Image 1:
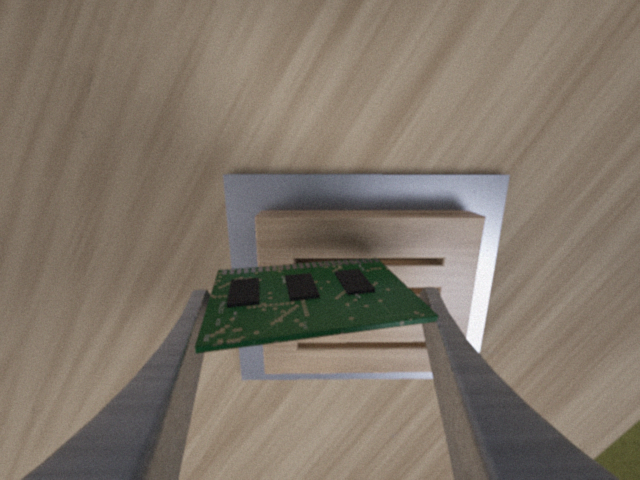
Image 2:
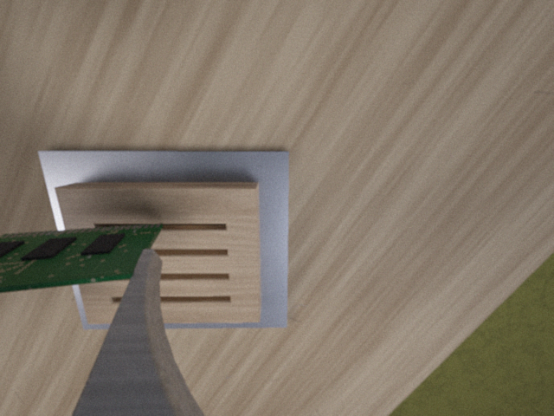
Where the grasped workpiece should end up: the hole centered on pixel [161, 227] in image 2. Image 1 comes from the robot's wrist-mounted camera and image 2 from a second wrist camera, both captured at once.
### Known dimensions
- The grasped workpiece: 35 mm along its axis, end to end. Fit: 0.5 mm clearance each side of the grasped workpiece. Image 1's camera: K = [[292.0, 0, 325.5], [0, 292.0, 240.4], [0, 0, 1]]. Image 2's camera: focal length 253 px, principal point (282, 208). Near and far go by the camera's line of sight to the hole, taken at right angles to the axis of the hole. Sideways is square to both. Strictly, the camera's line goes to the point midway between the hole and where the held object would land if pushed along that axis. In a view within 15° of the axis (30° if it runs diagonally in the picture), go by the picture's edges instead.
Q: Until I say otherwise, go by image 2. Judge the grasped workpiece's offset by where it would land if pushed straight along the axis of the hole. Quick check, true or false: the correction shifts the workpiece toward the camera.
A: True
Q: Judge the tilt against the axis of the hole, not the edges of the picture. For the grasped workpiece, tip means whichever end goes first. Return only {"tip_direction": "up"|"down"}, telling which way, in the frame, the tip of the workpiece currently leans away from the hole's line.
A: {"tip_direction": "up"}
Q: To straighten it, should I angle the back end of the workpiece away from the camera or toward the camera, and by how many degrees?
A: Away from the camera, 9 degrees
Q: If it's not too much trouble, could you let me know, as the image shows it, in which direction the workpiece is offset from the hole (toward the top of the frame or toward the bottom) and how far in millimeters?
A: Toward the top of the frame, 13 mm
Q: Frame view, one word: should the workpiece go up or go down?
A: down
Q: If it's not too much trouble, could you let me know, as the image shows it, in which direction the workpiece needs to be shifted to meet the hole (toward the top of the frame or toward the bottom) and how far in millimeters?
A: Toward the bottom of the frame, 13 mm
